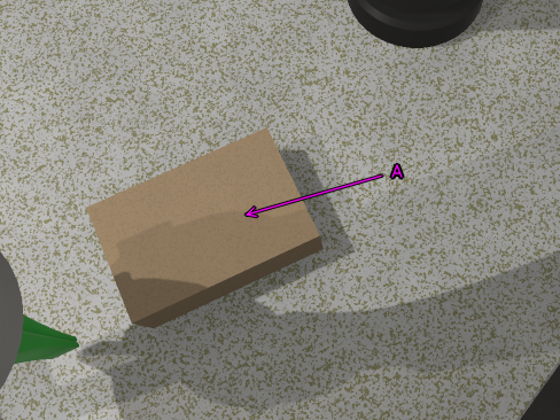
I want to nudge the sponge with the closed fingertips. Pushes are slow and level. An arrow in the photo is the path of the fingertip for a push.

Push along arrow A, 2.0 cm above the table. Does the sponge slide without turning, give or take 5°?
Yes
